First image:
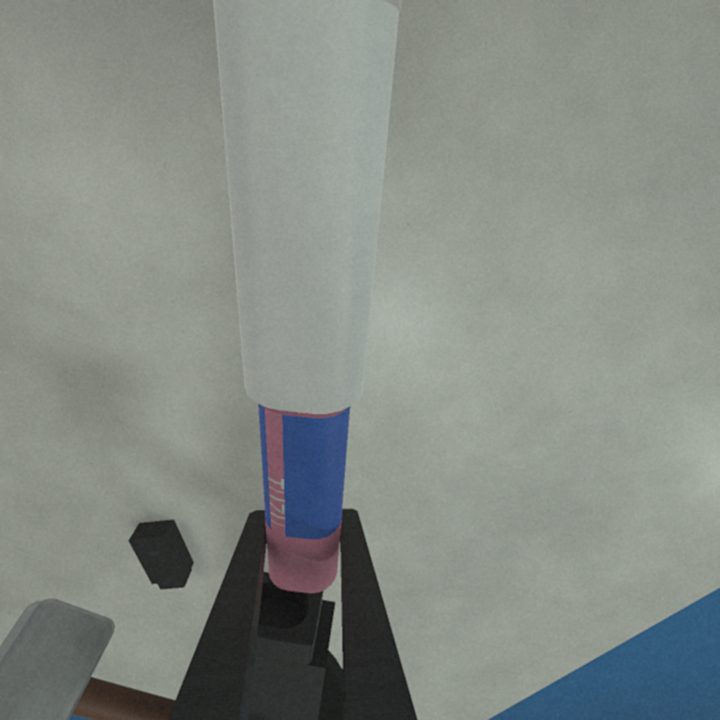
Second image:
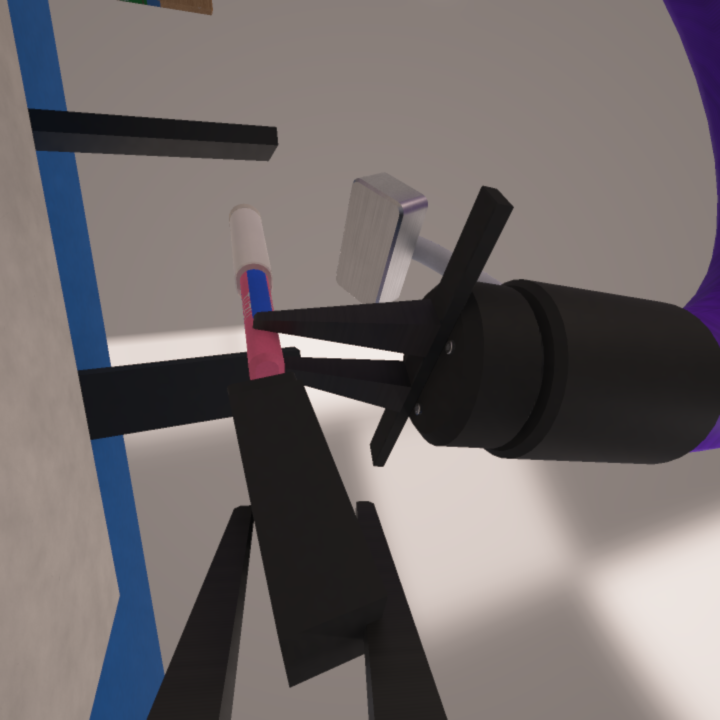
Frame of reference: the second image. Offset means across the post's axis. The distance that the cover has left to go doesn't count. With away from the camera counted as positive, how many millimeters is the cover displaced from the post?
-7.5 mm
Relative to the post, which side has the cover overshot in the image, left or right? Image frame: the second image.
Left
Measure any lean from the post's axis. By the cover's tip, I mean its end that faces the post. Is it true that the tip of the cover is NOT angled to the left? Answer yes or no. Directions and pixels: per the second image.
no
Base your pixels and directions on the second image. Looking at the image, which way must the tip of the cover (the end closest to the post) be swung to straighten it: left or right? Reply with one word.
right
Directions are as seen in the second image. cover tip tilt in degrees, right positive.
-6
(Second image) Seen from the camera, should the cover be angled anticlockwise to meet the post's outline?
No
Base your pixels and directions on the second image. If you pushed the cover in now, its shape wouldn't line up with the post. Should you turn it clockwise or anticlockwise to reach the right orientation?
Turn it clockwise.
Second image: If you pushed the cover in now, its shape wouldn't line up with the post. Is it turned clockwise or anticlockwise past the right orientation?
It's turned anticlockwise past it.
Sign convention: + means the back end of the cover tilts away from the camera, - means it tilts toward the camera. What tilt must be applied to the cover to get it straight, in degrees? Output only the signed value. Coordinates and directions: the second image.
+2
